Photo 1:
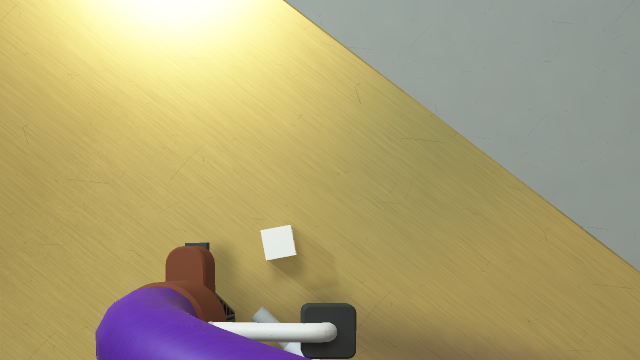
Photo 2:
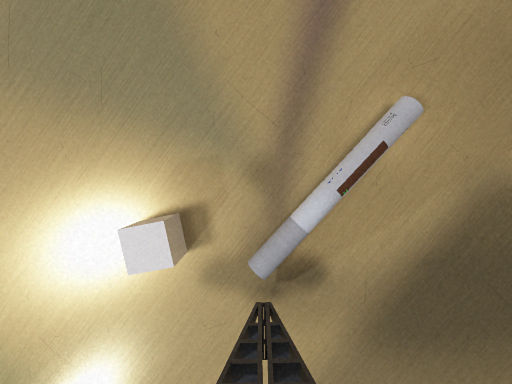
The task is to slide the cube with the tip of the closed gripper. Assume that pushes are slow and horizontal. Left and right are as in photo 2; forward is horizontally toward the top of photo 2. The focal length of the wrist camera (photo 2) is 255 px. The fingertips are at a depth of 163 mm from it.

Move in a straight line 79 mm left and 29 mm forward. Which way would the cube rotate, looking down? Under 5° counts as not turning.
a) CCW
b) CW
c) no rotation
b
